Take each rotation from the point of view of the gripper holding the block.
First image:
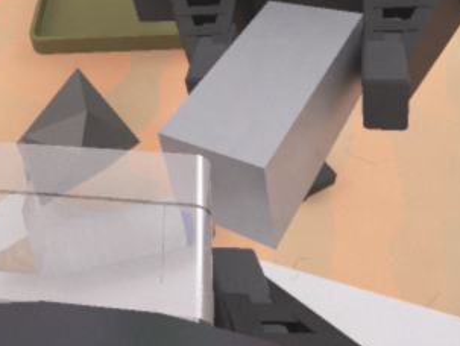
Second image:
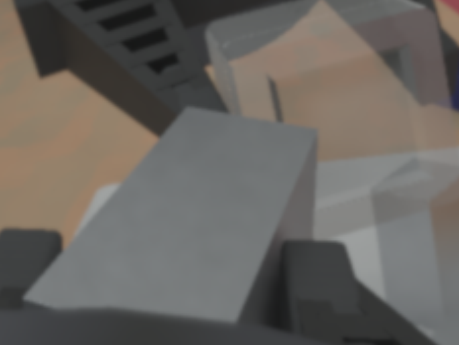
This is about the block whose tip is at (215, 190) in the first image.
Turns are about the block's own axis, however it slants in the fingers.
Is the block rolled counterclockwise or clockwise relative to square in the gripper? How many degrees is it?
Counterclockwise, 1°
